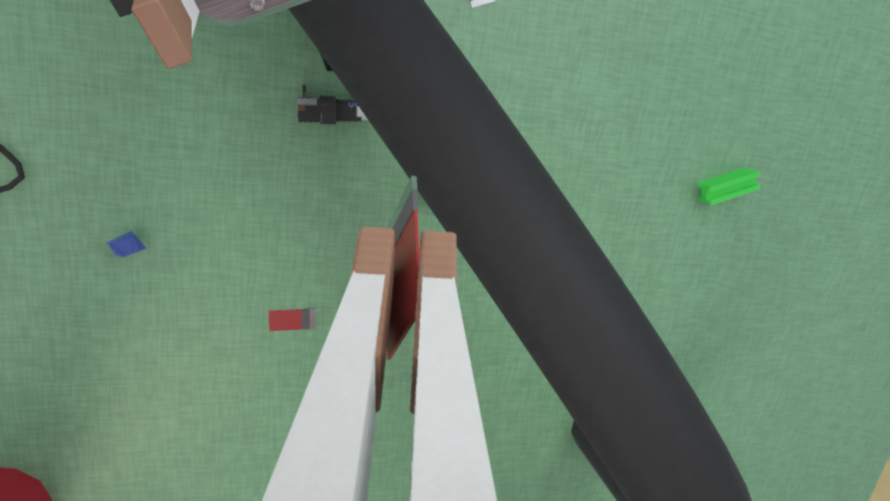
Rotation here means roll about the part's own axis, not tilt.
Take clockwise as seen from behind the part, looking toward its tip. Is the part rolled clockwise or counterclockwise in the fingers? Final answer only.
clockwise
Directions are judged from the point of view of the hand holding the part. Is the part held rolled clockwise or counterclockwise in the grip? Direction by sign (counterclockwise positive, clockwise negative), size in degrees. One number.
-18.6
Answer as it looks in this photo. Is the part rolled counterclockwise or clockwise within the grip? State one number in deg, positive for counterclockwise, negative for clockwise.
-18.6
